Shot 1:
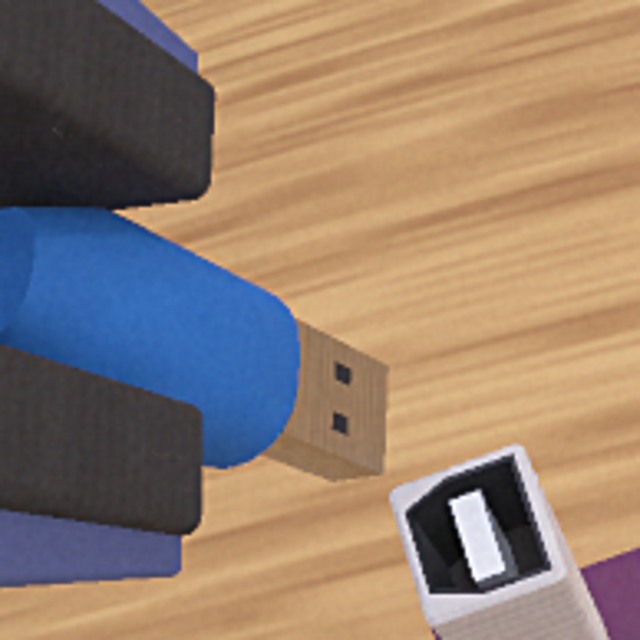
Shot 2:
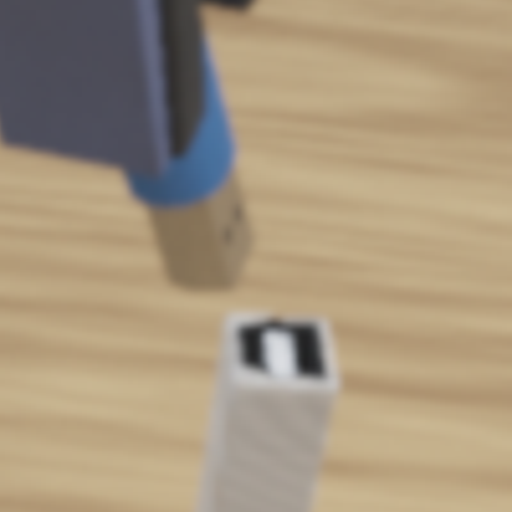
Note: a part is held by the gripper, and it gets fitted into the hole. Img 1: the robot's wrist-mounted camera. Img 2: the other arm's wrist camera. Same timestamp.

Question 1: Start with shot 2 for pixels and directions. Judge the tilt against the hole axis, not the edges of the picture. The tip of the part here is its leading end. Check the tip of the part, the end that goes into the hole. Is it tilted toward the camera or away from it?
Away from it
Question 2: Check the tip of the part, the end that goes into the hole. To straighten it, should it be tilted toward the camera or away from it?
Toward the camera
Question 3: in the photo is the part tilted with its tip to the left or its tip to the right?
right
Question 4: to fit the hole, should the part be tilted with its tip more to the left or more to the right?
left
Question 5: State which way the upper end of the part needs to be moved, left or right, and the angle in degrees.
Right, 19 degrees
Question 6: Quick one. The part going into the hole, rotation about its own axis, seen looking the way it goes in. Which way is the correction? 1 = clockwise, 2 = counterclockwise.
2
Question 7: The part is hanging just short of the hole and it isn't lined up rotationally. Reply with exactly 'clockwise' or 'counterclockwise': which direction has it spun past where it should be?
clockwise
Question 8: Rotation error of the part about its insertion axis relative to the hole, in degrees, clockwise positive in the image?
+21
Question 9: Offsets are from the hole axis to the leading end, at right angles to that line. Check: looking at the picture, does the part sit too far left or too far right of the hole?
Too far left
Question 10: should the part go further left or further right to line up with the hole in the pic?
further right
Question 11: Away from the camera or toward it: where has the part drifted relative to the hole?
Away from it
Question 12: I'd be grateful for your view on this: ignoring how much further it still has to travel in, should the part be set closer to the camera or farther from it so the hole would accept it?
closer
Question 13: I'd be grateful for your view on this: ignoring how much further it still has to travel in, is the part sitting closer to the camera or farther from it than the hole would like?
farther
